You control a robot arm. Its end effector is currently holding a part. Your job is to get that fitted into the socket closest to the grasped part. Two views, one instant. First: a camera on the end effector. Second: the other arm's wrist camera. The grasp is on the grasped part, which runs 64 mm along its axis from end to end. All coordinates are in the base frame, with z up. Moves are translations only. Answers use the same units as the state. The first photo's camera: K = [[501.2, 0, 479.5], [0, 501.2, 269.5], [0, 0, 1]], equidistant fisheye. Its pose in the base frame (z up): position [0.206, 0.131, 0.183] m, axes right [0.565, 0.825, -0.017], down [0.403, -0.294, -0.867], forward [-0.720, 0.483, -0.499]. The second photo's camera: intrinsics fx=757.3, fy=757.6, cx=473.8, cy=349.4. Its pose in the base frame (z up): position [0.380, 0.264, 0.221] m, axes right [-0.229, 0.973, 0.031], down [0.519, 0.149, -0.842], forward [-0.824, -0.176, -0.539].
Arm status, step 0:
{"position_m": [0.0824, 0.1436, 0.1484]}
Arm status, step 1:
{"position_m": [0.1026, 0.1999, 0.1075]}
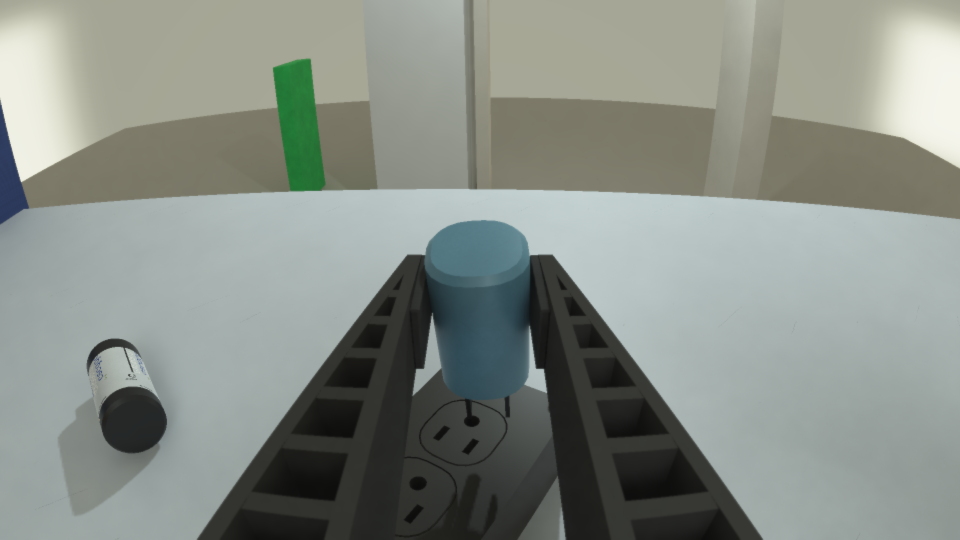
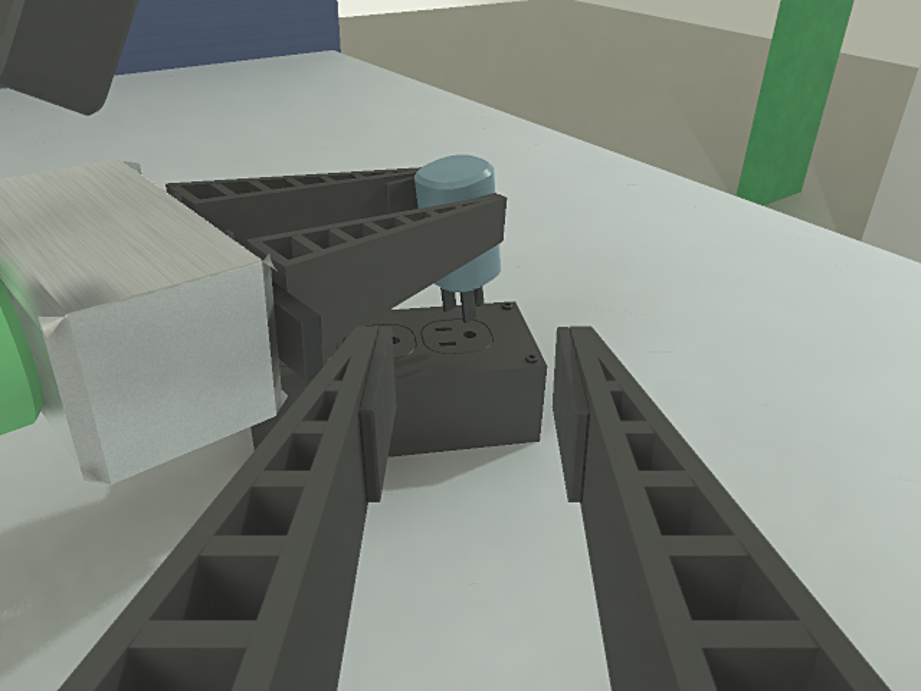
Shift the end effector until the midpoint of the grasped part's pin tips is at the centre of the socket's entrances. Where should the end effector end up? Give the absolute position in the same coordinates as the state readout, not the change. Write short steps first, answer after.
Now at [0.1026, 0.1999, 0.1075]
Move by [-0.0068, -0.0067, -0.0182]
x: 0.1026 - 0.0068 = 0.0958
y: 0.1999 - 0.0067 = 0.1932
z: 0.1075 - 0.0182 = 0.0893
Answer: [0.0958, 0.1932, 0.0893]
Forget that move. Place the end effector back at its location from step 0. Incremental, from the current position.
[-0.0202, -0.0563, 0.0409]
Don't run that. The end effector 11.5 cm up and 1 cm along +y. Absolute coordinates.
[0.1026, 0.2099, 0.2225]
